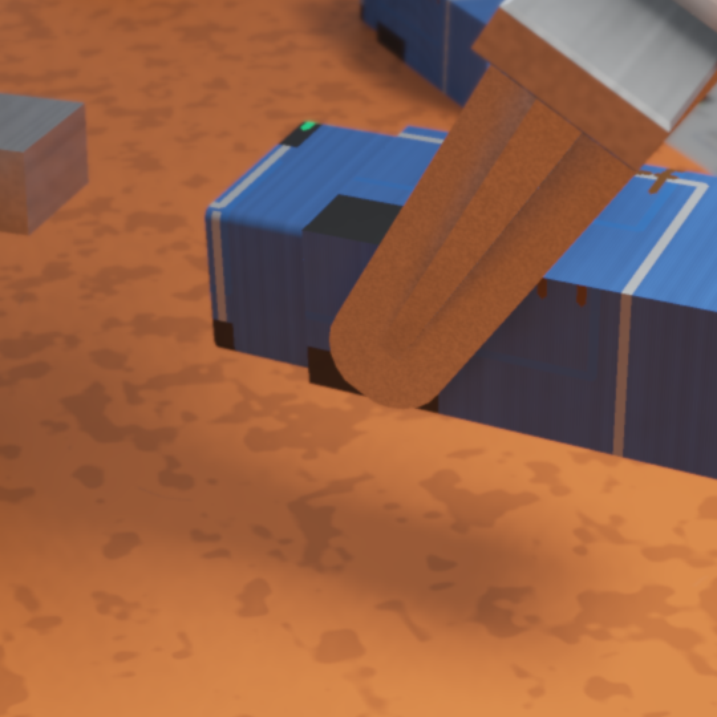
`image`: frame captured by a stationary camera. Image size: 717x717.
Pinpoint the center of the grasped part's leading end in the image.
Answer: (260, 231)
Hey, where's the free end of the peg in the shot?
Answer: (57, 168)
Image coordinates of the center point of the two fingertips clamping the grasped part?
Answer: (419, 320)
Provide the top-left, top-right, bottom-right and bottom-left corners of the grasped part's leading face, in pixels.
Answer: (202, 209), (305, 116), (311, 252), (213, 351)
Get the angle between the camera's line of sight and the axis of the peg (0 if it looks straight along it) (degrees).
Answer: 66.1 degrees
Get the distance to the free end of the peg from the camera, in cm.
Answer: 27.1 cm
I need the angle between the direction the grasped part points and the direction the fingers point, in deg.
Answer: 58.6 degrees
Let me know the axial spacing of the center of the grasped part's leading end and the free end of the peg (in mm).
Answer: 29.6 mm
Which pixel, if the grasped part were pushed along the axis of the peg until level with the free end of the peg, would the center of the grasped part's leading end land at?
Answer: (58, 204)
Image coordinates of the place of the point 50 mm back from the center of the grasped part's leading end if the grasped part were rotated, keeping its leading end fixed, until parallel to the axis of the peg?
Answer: (640, 283)
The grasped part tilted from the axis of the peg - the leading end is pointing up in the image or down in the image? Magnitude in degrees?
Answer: Up, 3.1 degrees
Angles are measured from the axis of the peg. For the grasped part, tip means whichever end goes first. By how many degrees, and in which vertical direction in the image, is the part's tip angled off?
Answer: 3.1° up
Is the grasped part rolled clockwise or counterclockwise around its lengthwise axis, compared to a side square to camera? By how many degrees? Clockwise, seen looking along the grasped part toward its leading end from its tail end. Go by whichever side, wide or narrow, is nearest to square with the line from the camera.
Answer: Counterclockwise, 31.6 degrees
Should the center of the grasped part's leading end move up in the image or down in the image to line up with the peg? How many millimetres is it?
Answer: Up, 4.9 mm
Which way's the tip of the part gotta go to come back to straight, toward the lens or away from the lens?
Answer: Toward
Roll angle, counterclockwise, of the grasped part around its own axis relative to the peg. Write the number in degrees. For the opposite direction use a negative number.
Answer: 5.5
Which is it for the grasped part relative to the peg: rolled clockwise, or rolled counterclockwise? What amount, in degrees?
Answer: Counterclockwise, 5.5 degrees
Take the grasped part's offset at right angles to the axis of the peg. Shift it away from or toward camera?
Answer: Toward
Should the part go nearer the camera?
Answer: Yes
